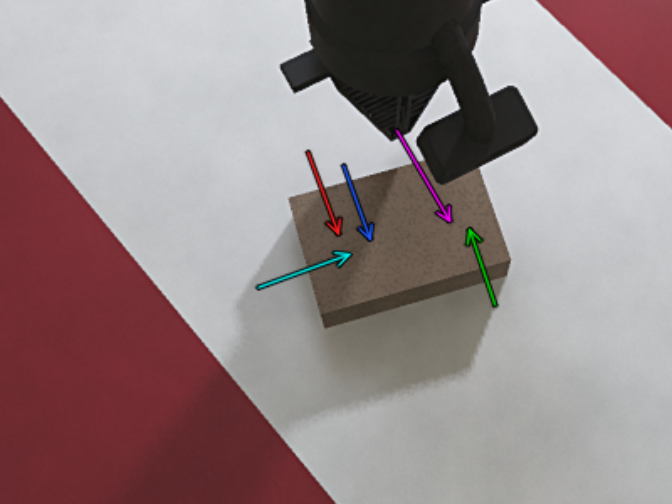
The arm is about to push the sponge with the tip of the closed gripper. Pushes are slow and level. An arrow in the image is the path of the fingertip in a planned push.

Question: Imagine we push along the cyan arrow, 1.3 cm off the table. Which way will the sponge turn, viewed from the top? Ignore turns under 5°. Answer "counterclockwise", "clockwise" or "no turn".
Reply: no turn
